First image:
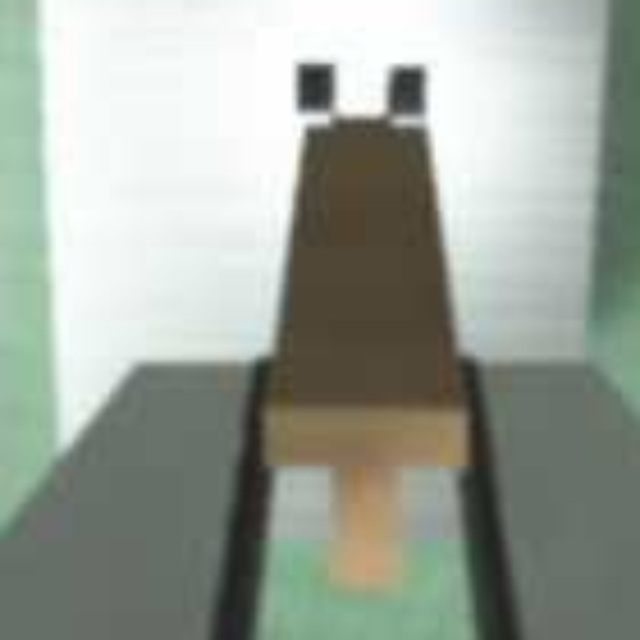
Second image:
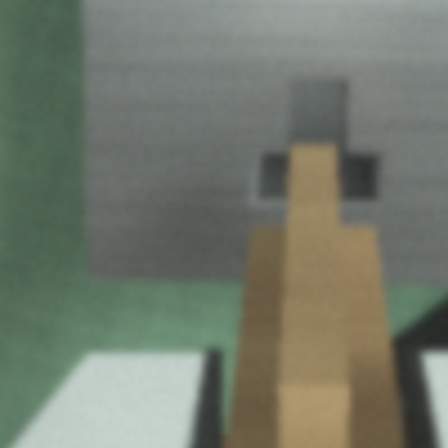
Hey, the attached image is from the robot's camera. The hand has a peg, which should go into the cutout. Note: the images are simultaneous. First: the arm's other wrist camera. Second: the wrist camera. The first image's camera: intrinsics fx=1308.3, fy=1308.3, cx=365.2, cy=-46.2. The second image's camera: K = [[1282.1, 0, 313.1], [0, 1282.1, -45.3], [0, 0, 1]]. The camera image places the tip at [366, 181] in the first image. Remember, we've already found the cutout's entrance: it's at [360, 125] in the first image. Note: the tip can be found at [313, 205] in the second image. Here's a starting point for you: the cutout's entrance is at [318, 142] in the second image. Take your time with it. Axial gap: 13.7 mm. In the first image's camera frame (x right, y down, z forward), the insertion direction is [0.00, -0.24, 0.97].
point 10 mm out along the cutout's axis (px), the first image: [360, 171]
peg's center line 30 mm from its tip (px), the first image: [365, 407]
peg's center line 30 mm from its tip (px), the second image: [313, 398]
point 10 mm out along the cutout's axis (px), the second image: [318, 180]
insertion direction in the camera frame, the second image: [0.00, -0.16, 0.99]
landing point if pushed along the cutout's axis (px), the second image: [313, 150]
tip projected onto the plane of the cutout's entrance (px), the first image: [366, 117]
